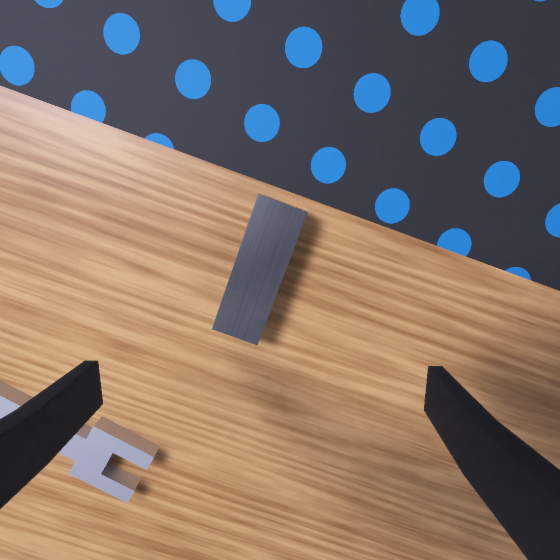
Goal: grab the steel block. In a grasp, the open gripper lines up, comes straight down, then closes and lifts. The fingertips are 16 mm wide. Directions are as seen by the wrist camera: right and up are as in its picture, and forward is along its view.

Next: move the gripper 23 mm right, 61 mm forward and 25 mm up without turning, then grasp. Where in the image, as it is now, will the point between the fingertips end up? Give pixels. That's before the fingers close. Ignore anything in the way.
[313, 298]

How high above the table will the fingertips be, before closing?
5 mm

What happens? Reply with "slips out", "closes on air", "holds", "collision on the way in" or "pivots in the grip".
holds

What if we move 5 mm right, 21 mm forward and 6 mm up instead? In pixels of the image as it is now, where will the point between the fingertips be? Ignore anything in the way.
[277, 353]

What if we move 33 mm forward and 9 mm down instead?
[264, 386]
